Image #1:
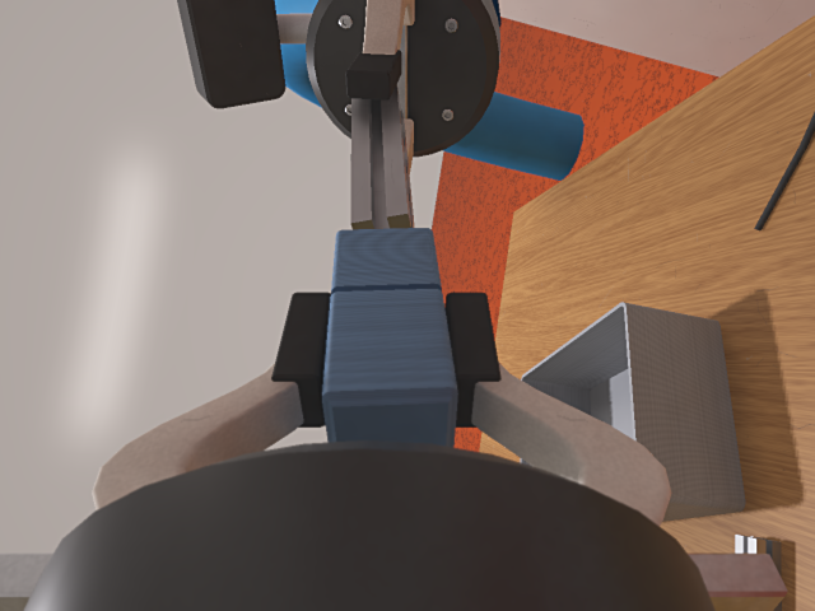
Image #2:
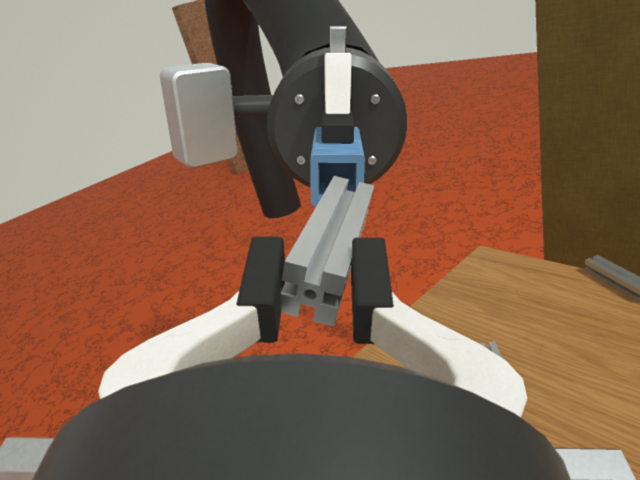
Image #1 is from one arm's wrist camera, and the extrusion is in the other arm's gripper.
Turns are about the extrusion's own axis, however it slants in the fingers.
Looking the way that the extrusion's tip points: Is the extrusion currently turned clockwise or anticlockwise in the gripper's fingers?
Clockwise
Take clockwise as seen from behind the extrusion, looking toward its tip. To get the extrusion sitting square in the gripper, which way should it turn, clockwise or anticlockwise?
Anticlockwise
